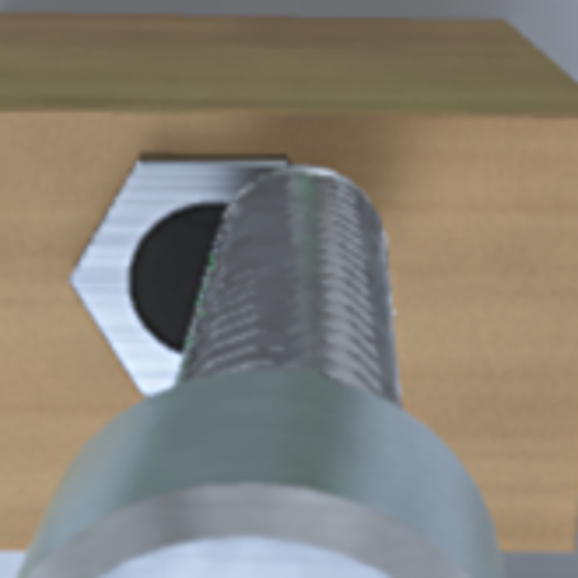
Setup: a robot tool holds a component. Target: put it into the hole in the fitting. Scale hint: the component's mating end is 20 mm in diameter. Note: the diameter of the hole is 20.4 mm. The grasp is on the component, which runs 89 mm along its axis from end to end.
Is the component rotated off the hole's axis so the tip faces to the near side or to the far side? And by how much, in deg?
0°
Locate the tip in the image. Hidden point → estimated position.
(302, 243)
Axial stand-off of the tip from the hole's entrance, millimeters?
3 mm
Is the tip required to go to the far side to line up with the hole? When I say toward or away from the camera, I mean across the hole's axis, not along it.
yes
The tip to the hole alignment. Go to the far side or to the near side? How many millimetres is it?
6 mm to the far side
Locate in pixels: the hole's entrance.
(212, 282)
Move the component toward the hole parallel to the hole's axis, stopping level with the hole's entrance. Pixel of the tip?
(301, 235)
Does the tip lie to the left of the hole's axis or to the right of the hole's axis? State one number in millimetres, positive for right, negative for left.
11
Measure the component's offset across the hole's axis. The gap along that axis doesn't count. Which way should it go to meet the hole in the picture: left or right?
Left
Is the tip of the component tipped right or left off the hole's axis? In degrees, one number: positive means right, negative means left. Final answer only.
4
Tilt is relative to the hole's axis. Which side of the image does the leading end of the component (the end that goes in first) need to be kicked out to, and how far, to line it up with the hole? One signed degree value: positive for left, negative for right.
4°
